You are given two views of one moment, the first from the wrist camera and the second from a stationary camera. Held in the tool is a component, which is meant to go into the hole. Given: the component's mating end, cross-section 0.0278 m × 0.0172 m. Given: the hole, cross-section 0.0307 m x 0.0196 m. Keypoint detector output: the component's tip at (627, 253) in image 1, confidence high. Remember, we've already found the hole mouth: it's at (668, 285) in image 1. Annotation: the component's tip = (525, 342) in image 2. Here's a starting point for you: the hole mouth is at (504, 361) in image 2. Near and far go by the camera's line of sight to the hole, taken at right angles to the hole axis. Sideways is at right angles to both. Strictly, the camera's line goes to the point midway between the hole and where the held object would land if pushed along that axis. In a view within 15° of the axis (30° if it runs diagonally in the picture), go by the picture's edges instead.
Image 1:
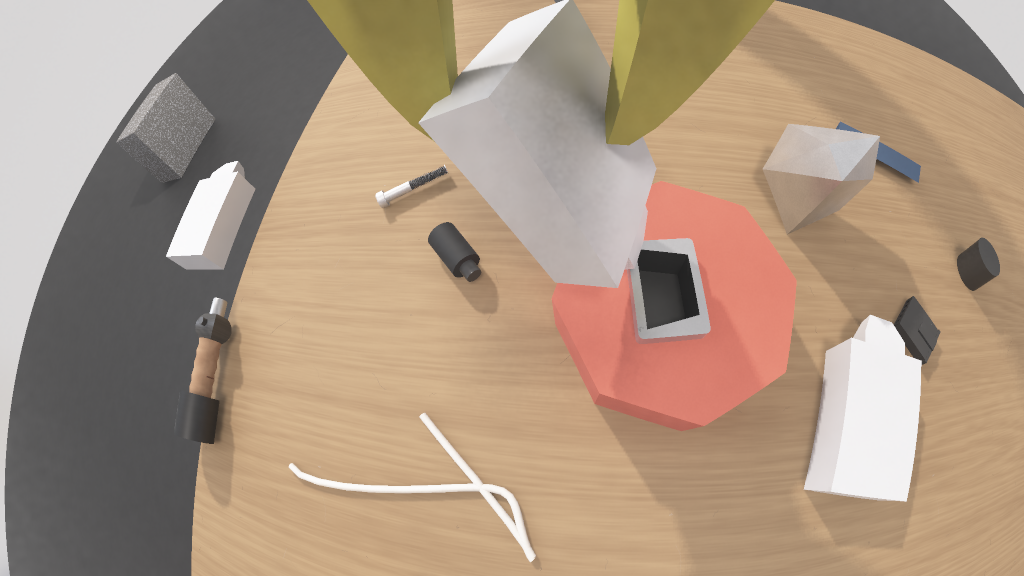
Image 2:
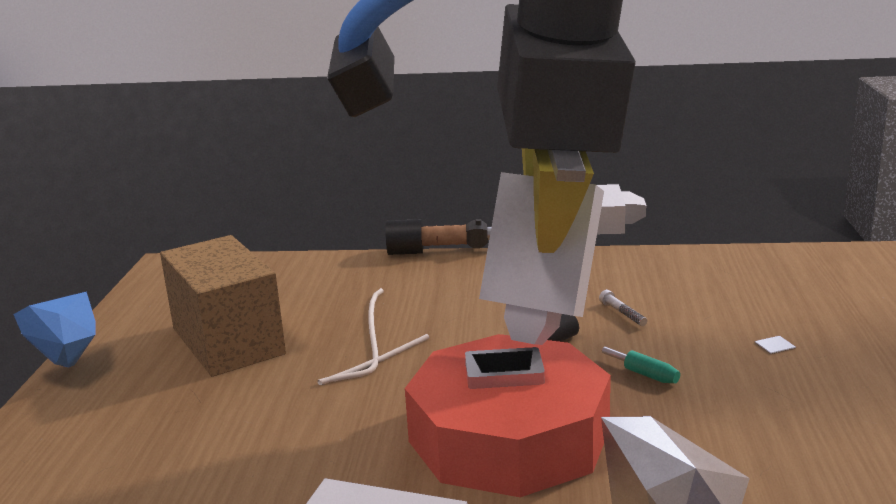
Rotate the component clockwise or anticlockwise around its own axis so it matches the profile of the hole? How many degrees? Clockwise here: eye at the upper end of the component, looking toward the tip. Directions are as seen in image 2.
Anticlockwise, 24 degrees

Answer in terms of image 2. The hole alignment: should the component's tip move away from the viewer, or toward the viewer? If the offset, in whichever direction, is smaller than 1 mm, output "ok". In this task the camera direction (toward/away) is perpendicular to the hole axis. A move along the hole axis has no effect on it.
Toward

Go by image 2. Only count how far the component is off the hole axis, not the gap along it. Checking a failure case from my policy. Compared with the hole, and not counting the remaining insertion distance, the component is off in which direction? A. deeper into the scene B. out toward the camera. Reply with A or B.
A

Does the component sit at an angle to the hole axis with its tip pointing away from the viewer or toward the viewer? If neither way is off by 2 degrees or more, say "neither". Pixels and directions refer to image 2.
Toward

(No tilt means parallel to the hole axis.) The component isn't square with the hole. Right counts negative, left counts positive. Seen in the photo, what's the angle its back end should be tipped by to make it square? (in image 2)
11°
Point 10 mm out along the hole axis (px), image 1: (674, 273)
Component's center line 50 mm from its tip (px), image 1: (564, 146)
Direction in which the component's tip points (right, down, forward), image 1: [0.53, 0.54, 0.66]
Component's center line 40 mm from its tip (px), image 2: (538, 263)
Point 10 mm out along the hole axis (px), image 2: (503, 343)
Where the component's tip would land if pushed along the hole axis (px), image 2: (525, 346)
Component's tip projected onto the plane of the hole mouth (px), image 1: (626, 257)
